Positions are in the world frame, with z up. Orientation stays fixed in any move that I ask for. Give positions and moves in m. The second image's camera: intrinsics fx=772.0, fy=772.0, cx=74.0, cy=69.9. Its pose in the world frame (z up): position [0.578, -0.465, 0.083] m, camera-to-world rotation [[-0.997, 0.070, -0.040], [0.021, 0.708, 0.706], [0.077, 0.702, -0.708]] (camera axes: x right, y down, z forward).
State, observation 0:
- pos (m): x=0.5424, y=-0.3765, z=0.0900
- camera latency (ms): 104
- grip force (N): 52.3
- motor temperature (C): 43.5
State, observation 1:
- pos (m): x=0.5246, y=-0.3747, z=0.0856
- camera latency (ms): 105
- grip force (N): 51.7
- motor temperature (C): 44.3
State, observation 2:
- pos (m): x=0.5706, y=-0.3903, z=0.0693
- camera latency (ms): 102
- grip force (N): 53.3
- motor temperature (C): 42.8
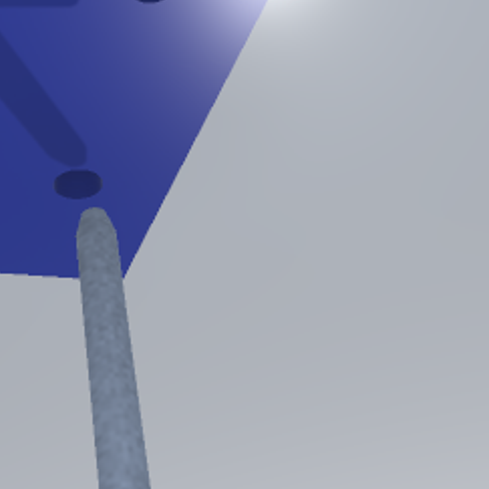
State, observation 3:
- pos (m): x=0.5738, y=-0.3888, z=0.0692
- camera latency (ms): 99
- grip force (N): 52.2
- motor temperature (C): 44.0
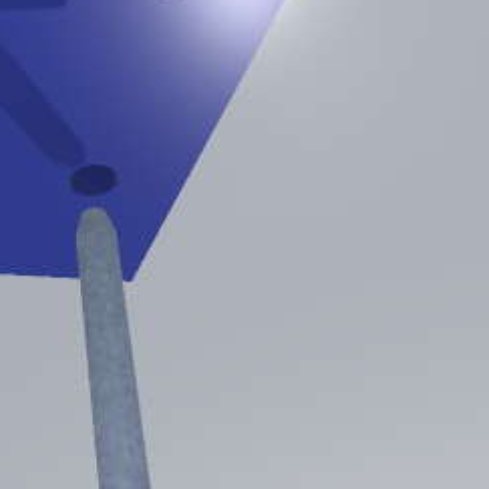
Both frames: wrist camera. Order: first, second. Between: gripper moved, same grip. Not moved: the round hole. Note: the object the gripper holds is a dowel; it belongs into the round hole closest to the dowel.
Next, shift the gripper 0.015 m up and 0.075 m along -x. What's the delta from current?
x=-0.0750, y=0.0000, z=0.0150

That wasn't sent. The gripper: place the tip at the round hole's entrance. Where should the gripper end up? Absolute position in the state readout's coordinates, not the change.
x=0.5734, y=-0.3884, z=0.0641
